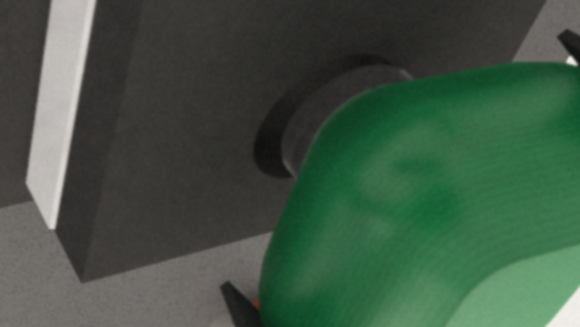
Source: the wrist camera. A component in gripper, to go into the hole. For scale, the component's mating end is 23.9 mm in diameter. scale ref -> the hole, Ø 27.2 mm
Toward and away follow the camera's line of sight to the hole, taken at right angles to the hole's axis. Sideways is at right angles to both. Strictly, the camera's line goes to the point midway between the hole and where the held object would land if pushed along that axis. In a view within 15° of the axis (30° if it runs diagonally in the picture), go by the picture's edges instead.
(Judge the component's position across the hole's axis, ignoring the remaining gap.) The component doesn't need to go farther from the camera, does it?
Yes, it does.
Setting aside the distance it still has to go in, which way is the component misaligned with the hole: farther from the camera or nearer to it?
Nearer
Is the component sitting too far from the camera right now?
No
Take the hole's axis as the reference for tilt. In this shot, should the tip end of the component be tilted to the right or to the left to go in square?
It should be tilted to the left.
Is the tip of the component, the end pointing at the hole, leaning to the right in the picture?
Yes
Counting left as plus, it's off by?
-2 mm
